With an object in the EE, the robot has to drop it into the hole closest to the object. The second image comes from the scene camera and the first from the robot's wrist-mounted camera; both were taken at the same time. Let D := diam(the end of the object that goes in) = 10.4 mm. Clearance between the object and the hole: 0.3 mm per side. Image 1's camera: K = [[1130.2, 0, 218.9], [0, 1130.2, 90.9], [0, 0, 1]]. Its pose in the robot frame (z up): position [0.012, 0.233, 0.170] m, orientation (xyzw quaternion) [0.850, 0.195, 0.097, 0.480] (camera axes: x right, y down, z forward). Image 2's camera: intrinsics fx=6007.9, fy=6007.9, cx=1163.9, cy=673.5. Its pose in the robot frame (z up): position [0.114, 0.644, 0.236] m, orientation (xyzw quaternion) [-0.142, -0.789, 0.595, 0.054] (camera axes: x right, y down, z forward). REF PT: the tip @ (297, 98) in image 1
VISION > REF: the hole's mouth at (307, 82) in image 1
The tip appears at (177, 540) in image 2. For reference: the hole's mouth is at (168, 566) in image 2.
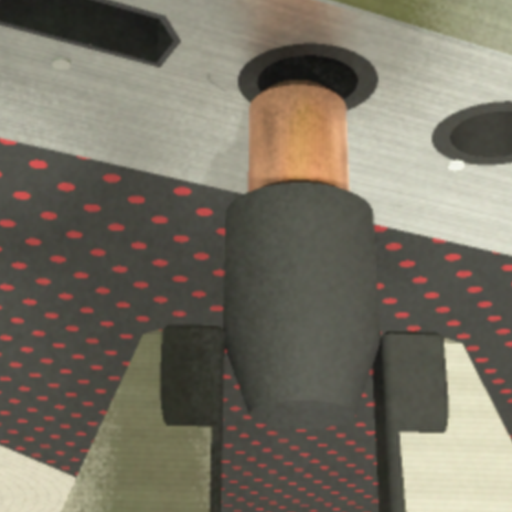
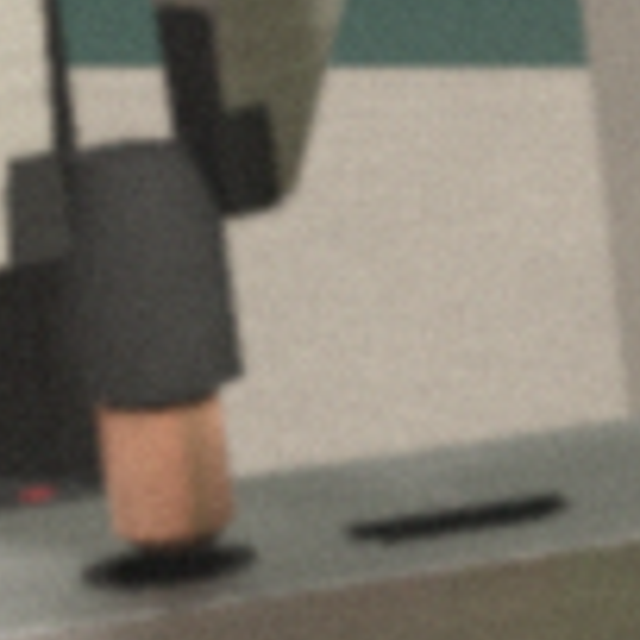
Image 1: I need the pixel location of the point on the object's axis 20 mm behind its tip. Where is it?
(300, 271)
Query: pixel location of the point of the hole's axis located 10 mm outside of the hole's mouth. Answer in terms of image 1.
(309, 163)
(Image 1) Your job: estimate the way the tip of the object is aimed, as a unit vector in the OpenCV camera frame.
[0.02, -0.85, 0.52]
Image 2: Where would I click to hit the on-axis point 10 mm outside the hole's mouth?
(153, 453)
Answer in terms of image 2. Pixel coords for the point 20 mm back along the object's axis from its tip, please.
(146, 313)
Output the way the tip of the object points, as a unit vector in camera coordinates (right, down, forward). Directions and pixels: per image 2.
[0.08, 0.95, 0.29]
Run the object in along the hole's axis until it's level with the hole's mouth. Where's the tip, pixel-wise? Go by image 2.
(180, 563)
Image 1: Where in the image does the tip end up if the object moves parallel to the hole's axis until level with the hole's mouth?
(297, 81)
